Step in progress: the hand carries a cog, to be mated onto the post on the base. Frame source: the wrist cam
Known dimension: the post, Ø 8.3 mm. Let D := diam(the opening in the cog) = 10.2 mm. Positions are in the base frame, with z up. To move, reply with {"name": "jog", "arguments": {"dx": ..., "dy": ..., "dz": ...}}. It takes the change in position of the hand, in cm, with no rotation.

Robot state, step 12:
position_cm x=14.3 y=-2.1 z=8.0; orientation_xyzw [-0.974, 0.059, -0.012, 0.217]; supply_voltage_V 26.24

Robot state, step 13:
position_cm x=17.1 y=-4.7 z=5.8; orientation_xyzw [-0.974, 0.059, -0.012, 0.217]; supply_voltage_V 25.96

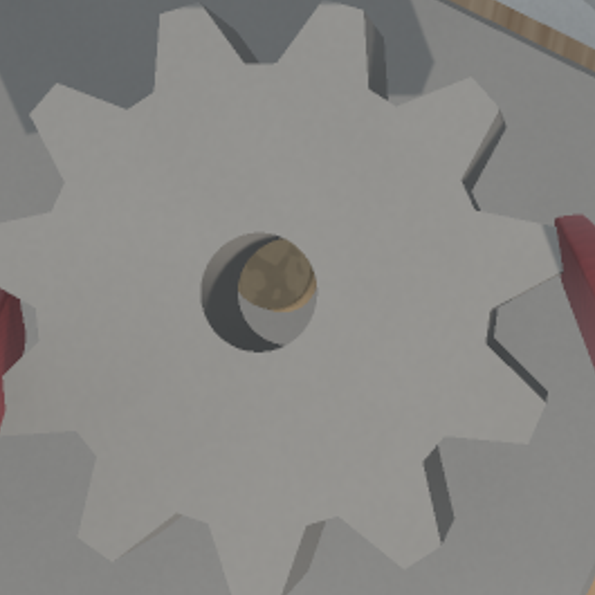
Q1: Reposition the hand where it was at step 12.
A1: {"name": "jog", "arguments": {"dx": -2.8, "dy": 2.6, "dz": 2.2}}
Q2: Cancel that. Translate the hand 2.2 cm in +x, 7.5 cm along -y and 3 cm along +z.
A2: {"name": "jog", "arguments": {"dx": 2.2, "dy": -7.5, "dz": 3.0}}
